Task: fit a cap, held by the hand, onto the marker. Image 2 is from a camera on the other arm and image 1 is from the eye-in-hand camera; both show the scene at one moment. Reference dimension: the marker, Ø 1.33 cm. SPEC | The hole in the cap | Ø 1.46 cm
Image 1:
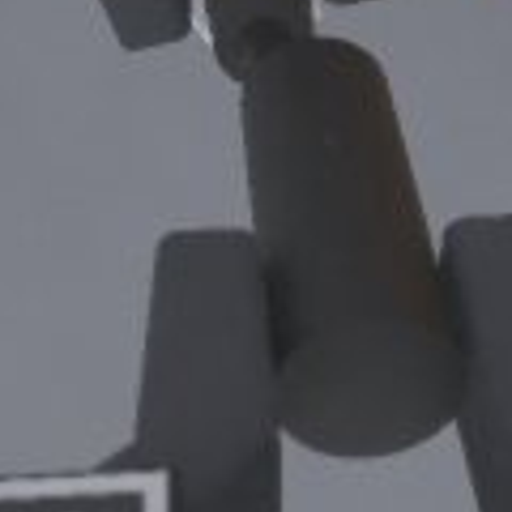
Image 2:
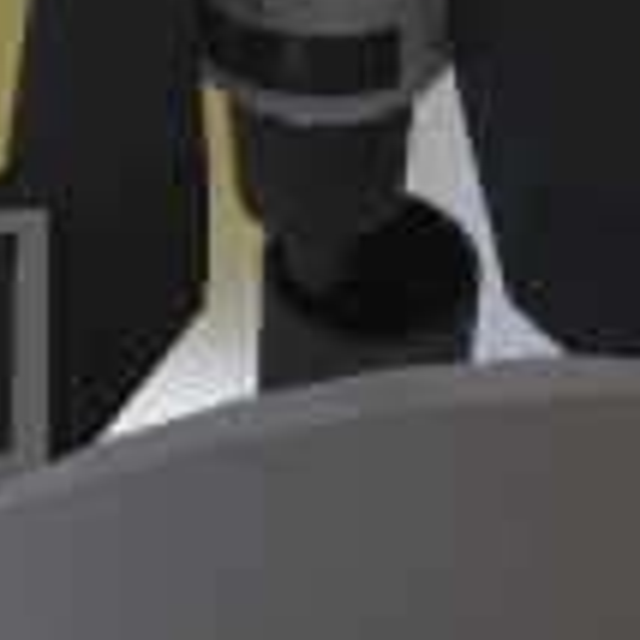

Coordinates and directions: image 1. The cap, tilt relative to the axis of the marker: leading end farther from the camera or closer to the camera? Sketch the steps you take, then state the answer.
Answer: Leading end at (314, 100)
30 mm back along its center line: (348, 276)
If it were straight, that would be at (349, 261)
The difference has a component of 14.7 px farther from the camera
At about 8.53 px/mm, that's 14.7 / 8.53 = 1.7 mm
Its back end leans asin(1.7 / 30) = 3° that way, so its leading end points closer to the camera
=> Closer

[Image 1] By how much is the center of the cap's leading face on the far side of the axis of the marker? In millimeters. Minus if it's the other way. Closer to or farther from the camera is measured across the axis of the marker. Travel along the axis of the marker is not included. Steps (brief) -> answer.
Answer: Image 1: leading end at (314, 100), marker at (269, 76)
Image 2: leading end at (370, 260), marker at (318, 270)
Let g be the gap along the axis, d the offset away from image 1's camera, and s the offset to the right in image 1
s ≈ 4.4 mm
In image 1 it looks 3.4 mm out along the axis: 0.48 g + 0.87 d - 0.03 s = 3.4
In image 2 it looks -0.9 mm out along the axis: 0.73 g - 0.67 d - 0.1 s = -0.9
Solving: g = 2.1 mm, d = 2.9 mm
=> 2.9
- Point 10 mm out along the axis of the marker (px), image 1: (277, 122)
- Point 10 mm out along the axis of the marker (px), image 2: (317, 368)
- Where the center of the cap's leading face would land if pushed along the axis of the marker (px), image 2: (371, 239)
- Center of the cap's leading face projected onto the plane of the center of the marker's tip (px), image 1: (312, 91)

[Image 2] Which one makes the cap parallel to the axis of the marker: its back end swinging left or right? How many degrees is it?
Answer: 1° right
